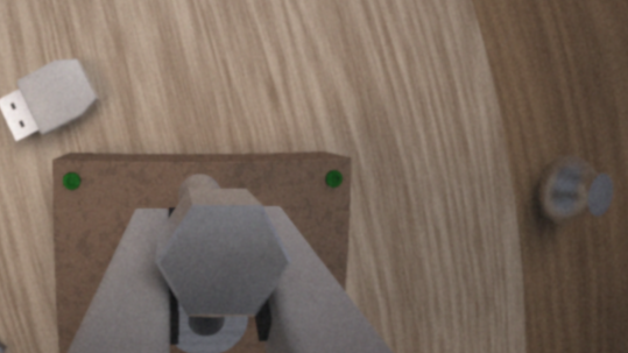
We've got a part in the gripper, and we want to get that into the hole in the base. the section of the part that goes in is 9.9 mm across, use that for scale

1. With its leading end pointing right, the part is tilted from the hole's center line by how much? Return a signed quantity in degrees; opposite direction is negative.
0

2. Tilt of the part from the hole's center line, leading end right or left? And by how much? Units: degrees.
0°

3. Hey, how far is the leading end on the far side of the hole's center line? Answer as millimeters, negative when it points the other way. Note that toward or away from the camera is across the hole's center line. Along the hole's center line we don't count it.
-38.8

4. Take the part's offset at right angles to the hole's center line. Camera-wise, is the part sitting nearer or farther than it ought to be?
nearer
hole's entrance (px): (206, 320)
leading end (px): (199, 194)
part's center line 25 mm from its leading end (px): (207, 217)
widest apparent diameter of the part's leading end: 43 px
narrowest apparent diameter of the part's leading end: 41 px
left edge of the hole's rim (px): (188, 324)
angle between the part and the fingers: 27°
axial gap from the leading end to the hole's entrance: 16.2 mm
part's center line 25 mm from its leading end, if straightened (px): (207, 217)
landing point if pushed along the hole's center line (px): (195, 184)
